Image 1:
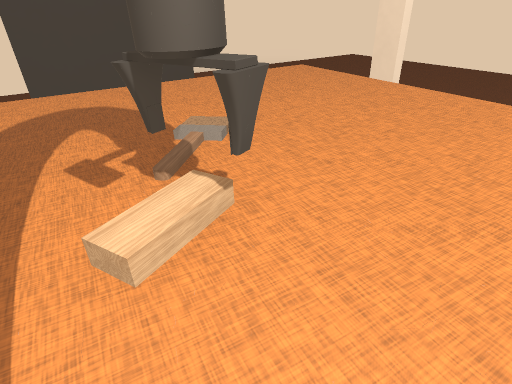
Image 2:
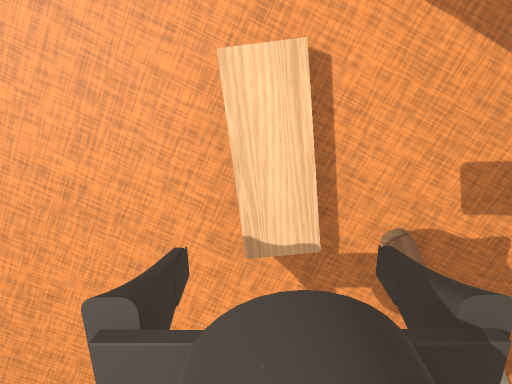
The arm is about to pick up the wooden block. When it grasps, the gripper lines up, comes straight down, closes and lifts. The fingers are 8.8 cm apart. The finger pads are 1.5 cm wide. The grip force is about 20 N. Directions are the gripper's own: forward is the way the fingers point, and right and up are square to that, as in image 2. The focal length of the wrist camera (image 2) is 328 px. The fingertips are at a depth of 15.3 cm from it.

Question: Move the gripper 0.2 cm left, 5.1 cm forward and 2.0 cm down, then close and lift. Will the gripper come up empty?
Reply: No

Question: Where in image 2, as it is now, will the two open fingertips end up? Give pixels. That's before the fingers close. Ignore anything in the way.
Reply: (204, 249) and (343, 248)

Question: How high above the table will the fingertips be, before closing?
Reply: 1.3 cm

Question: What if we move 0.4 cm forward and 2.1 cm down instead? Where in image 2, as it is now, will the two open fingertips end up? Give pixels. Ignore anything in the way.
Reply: (193, 293) and (369, 292)

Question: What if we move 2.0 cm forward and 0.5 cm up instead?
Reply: (195, 234) and (364, 233)

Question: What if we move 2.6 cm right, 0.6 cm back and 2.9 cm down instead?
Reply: (245, 322) and (430, 321)
